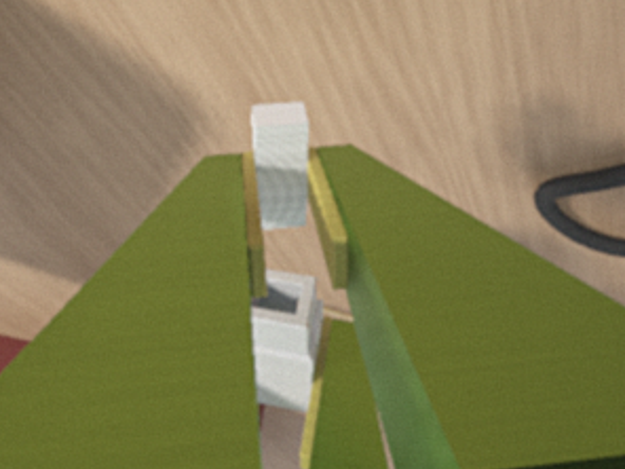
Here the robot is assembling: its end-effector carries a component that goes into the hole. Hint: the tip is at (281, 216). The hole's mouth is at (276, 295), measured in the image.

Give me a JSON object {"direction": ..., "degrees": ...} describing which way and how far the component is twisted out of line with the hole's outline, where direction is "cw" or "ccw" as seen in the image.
{"direction": "ccw", "degrees": 18}

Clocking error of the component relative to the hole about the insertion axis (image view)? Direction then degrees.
CCW 18 deg

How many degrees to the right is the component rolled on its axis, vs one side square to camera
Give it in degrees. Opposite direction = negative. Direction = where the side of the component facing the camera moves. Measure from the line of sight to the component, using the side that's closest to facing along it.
+5

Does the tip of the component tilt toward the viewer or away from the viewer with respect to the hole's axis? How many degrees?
Toward, 4 degrees

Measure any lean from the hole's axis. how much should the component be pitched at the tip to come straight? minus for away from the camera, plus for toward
-4°

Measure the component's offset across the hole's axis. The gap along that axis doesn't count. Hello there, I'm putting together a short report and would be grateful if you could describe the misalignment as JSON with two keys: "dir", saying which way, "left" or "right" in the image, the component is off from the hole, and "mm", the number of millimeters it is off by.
{"dir": "right", "mm": 1.4}

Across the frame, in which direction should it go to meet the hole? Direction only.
left

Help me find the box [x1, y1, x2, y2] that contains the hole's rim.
[250, 277, 302, 314]

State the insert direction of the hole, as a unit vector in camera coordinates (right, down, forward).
[0.02, 0.80, 0.60]

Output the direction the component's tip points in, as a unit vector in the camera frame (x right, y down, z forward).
[0.01, 0.84, 0.54]

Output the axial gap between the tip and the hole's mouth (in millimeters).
25.8 mm

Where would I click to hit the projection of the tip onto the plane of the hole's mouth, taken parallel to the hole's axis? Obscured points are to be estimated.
(282, 292)
